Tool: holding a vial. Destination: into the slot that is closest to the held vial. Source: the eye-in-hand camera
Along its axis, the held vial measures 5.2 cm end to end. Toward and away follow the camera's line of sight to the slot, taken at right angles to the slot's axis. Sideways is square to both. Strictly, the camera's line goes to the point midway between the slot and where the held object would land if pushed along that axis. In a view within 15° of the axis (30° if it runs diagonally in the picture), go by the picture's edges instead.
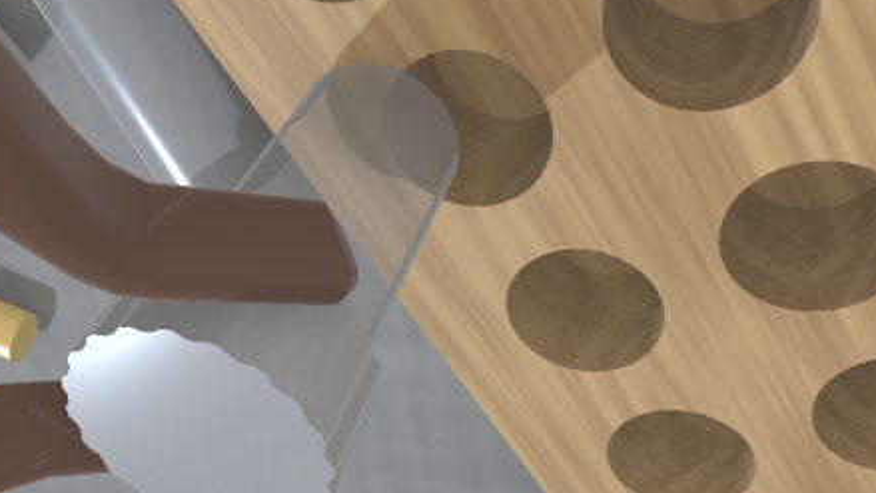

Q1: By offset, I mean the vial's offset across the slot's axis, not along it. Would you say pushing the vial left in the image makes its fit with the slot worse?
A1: Yes
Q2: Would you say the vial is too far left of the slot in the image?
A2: Yes
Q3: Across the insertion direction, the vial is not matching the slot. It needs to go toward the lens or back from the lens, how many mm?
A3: Toward the lens, 5 mm.
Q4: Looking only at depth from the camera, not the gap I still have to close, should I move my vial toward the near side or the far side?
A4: Toward the near side.
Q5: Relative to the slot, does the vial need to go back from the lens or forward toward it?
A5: Forward toward the lens, 5 mm.
